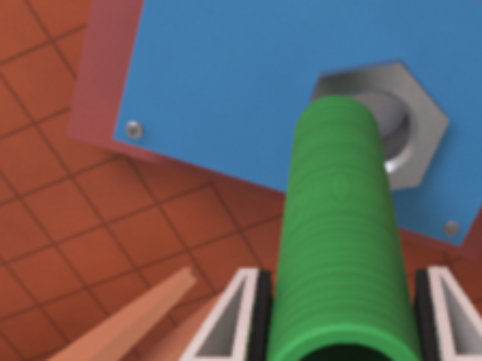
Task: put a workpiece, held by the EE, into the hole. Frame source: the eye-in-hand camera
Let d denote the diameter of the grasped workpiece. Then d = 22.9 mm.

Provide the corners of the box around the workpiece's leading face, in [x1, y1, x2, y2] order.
[293, 95, 380, 179]
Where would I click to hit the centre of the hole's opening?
(371, 133)
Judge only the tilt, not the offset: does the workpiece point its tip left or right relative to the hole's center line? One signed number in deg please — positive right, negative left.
-1
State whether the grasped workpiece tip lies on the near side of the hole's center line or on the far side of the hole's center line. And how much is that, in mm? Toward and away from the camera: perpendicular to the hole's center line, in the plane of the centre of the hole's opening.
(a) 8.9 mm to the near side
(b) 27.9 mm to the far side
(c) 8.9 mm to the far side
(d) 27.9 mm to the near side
a
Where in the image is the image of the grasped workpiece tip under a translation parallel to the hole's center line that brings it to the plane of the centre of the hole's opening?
(337, 105)
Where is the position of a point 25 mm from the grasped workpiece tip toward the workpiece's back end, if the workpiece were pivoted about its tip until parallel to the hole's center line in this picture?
(336, 185)
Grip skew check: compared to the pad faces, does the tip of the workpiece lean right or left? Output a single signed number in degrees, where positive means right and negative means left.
-1
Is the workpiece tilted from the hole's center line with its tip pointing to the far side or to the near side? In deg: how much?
10 degrees to the far side
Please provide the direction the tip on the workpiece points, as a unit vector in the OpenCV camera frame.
[-0.03, -0.45, 0.89]
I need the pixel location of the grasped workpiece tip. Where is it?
(337, 138)
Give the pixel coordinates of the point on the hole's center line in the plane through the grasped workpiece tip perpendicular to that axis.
(373, 166)
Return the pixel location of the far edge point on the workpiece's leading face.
(338, 179)
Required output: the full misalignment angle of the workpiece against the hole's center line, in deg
10
